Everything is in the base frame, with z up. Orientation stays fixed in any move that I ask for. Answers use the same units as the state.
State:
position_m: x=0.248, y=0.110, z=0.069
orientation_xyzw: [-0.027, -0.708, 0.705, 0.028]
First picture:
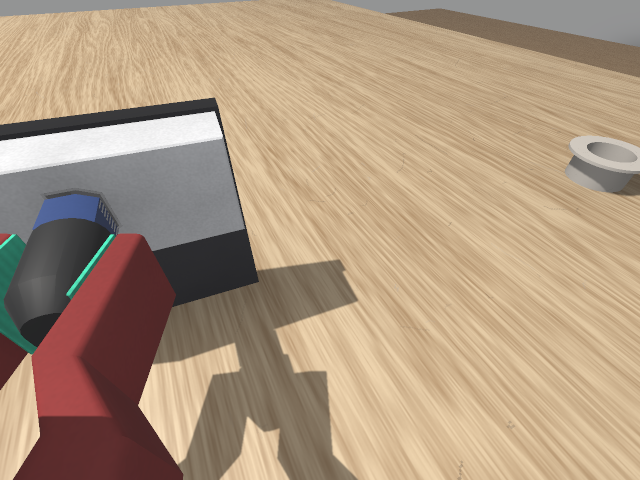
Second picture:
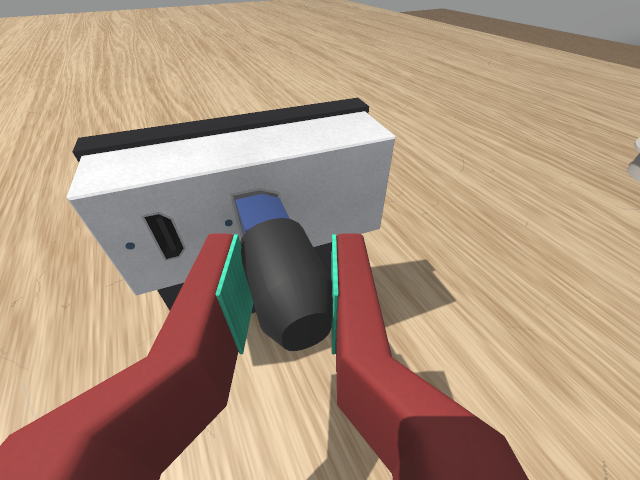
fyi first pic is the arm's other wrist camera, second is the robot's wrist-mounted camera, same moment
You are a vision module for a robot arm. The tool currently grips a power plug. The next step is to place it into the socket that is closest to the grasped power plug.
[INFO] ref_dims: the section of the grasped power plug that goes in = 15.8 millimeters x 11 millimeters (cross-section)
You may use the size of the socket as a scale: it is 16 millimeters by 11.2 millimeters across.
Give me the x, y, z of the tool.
x=0.248, y=0.110, z=0.069
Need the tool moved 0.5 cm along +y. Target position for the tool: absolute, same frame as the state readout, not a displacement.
x=0.248, y=0.115, z=0.069
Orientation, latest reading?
[-0.027, -0.708, 0.705, 0.028]
